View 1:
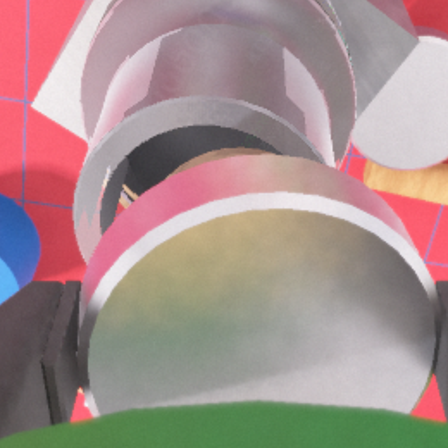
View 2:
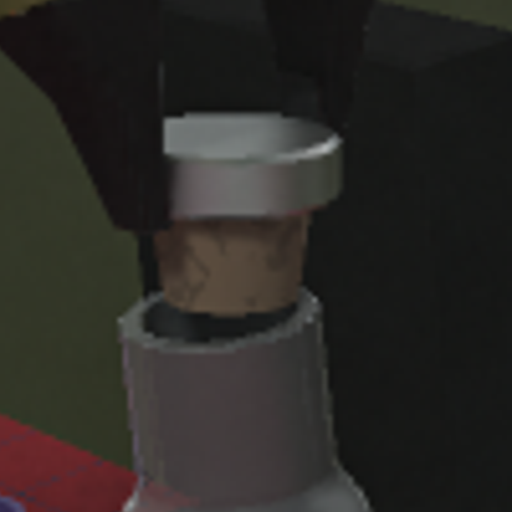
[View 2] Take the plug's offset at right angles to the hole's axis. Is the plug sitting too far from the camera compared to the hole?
Yes
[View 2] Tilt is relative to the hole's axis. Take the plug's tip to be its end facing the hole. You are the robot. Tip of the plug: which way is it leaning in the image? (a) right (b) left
b
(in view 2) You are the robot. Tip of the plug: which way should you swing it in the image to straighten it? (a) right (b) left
a
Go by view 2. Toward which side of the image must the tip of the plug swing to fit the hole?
Right
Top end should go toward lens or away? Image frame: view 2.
toward
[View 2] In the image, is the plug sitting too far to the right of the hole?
Yes
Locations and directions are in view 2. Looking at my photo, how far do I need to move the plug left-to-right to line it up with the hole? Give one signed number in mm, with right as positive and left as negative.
-2.3 mm
